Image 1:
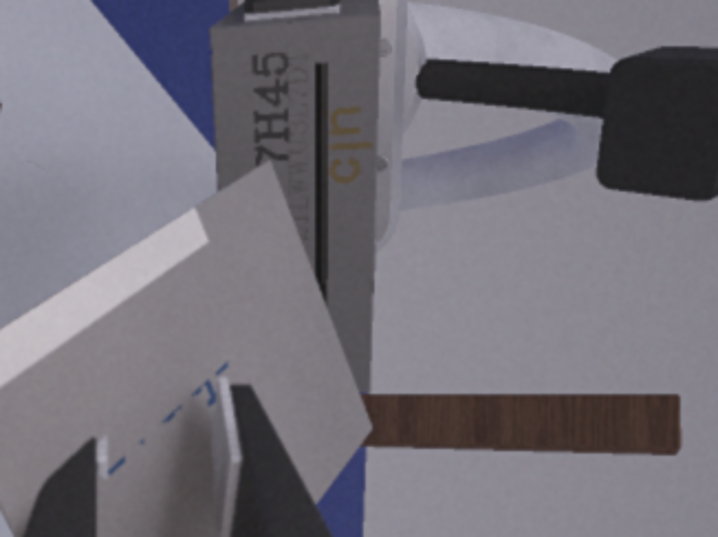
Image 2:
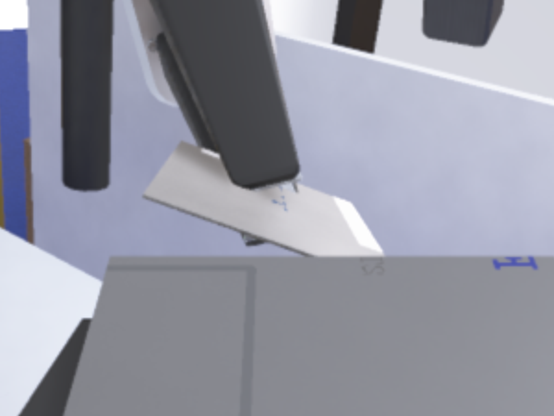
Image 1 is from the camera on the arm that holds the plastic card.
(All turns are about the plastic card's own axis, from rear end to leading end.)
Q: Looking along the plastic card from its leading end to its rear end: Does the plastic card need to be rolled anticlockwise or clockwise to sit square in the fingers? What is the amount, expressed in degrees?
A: 29.1 degrees anticlockwise
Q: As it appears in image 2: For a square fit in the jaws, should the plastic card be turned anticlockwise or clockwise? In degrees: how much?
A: 29.1 degrees anticlockwise
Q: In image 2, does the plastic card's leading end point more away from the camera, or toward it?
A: toward
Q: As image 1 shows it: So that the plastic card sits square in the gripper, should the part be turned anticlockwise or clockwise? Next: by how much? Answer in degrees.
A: 29.1 degrees clockwise
